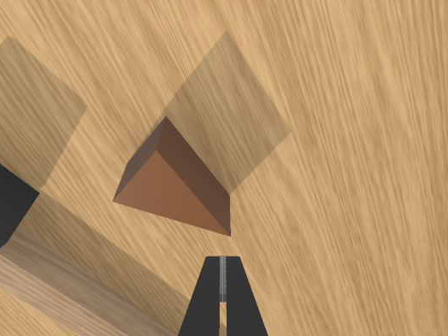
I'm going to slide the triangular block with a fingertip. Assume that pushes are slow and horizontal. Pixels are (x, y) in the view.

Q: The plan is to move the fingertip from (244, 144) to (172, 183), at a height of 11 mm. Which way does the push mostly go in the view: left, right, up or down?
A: left

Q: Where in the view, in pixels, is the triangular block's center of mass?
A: (171, 177)

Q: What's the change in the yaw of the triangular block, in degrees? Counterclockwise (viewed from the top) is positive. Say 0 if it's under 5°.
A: -38
